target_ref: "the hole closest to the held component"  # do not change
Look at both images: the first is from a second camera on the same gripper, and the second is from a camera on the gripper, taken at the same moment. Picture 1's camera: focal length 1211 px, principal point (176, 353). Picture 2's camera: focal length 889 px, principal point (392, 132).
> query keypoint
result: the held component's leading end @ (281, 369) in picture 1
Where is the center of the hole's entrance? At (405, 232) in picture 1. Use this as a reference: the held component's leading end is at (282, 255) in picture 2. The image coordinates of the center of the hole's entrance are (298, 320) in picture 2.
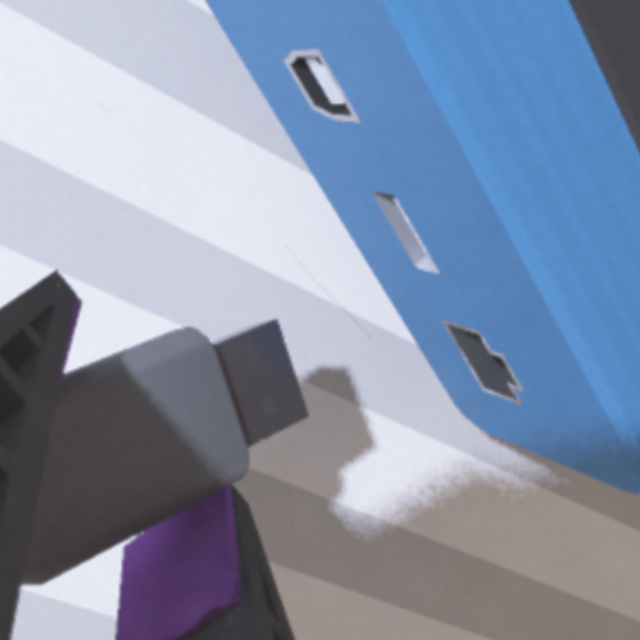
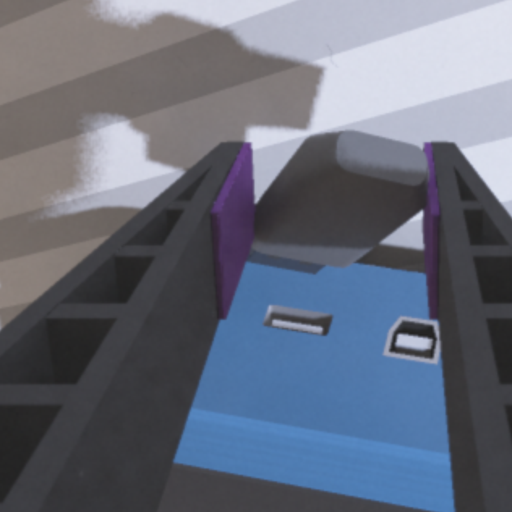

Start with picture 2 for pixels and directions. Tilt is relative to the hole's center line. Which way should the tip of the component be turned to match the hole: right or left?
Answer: Right
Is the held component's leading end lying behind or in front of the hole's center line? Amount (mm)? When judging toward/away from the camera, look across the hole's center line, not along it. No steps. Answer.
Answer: in front, 5 mm
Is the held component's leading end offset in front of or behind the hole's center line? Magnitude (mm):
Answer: in front, 5 mm
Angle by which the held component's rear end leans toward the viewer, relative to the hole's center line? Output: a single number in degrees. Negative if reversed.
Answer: +28
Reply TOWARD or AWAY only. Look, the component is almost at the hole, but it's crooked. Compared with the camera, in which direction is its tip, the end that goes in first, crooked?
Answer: AWAY
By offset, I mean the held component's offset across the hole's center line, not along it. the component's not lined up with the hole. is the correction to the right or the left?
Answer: to the right
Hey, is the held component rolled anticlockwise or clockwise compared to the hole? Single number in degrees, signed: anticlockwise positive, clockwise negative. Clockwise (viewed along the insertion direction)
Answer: +11
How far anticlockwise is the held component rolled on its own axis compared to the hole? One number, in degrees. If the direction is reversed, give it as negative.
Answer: +11
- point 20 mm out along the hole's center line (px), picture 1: (289, 337)
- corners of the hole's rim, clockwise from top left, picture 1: (370, 190), (394, 195), (440, 274), (416, 268)
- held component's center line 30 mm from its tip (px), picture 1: (82, 461)
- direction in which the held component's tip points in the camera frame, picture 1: [0.72, -0.30, 0.63]
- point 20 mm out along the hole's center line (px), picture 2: (290, 249)
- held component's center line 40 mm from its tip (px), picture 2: (365, 174)
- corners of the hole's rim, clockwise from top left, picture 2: (269, 304), (333, 314), (327, 336), (261, 325)
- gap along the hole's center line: 25 mm
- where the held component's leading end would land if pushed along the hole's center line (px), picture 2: (293, 344)
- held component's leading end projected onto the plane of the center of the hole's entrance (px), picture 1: (430, 234)
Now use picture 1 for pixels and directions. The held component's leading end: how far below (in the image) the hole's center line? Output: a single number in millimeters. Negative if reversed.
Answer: +2
